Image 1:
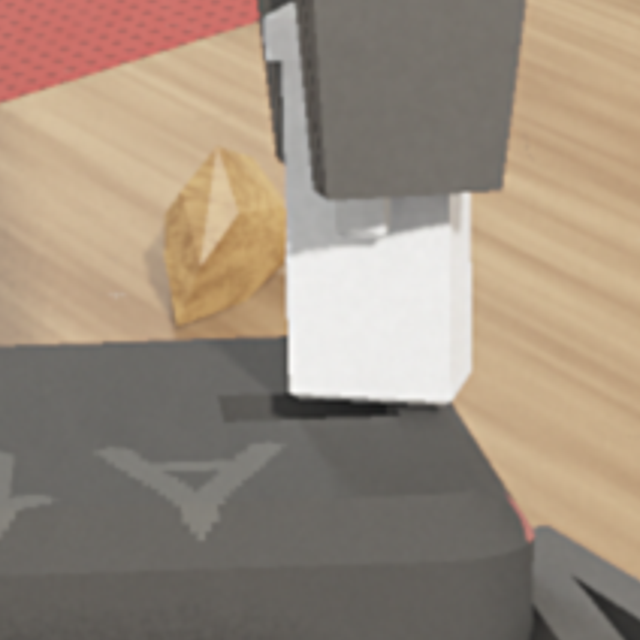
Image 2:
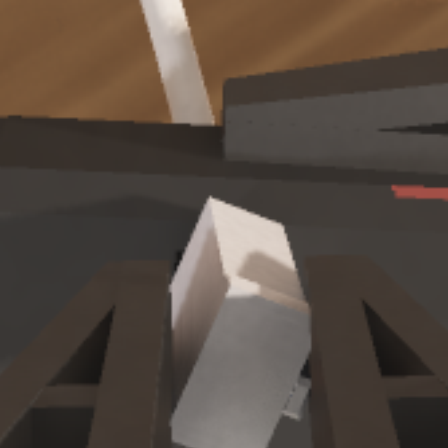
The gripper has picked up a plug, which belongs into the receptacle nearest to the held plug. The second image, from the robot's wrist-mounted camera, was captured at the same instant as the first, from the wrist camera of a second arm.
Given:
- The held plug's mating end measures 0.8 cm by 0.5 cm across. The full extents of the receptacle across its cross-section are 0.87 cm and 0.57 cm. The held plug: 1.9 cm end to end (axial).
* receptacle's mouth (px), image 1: (306, 405)
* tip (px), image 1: (381, 387)
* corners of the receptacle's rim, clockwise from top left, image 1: (217, 395), (386, 389), (400, 416), (223, 422)
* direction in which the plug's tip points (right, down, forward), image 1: [0.06, 0.95, 0.30]
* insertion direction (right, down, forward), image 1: [0.04, 0.97, 0.24]
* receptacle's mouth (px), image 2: (217, 317)
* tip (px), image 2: (220, 265)
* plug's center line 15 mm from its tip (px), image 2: (237, 352)
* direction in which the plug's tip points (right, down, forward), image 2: [-0.05, -0.26, 0.96]
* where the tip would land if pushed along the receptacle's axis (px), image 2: (220, 261)
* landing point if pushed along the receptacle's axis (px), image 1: (381, 403)

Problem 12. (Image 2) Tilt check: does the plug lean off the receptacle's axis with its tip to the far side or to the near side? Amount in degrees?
near side, 1.2°

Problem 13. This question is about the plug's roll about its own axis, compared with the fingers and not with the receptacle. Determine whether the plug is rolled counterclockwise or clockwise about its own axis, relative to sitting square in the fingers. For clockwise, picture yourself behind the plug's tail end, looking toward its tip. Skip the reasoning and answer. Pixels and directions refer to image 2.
clockwise

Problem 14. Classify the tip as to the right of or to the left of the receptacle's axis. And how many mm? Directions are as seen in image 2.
right, 0.3 mm

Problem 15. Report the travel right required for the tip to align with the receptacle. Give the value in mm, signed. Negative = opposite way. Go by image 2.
-0.3

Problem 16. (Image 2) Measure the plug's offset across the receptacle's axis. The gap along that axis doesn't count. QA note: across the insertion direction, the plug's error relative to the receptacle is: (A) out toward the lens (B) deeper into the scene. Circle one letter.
A

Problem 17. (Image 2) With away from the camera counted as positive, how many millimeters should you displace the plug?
3.7 mm

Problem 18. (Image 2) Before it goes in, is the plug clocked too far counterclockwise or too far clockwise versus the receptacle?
clockwise

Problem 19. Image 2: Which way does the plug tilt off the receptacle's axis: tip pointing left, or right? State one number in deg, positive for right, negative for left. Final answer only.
-3.5

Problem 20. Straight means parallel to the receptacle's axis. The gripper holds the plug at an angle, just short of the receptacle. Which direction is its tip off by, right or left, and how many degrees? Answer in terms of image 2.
Left, 3.5 degrees
